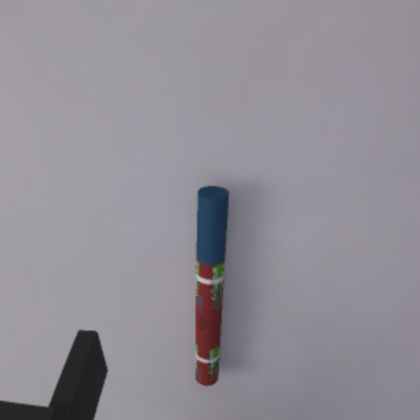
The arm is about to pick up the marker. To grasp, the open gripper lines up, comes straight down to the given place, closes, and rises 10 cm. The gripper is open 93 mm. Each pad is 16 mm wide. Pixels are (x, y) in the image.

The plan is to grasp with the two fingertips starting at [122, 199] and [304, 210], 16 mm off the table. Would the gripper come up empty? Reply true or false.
true
